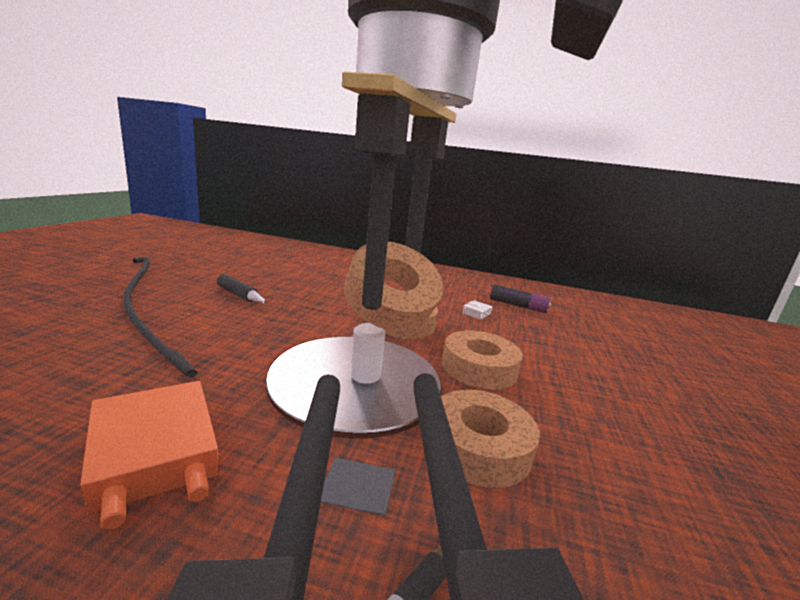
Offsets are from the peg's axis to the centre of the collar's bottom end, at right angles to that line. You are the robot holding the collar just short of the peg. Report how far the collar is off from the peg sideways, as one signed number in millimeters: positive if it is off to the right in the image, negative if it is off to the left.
+10.3 mm

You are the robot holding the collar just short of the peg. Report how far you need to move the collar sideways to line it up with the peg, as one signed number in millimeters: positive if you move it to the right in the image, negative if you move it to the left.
-10.3 mm

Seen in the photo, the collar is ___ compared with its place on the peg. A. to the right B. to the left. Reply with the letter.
A

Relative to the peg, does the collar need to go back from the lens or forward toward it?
Forward toward the lens, 3.4 mm.

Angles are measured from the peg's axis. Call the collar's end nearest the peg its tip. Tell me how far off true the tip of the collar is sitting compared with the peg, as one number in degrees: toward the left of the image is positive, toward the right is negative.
13°

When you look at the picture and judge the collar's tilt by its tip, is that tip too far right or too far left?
The tip is too far left.

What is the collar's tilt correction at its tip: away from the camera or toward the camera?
The tip needs 26° toward the camera.

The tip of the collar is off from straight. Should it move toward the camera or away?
toward
